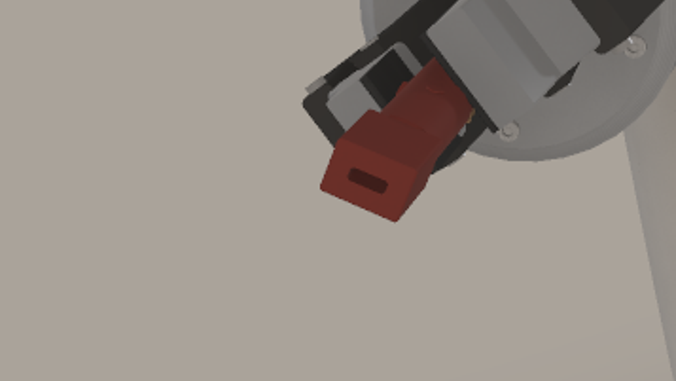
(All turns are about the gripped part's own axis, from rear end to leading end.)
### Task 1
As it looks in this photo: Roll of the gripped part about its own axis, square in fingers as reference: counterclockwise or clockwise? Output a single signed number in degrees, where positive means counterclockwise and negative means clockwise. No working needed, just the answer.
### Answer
+32
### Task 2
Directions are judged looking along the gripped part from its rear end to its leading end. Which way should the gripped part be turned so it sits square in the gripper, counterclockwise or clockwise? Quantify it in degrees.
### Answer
Counterclockwise, 32°
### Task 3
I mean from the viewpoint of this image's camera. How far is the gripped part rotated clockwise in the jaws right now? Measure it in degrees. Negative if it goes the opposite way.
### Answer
-32
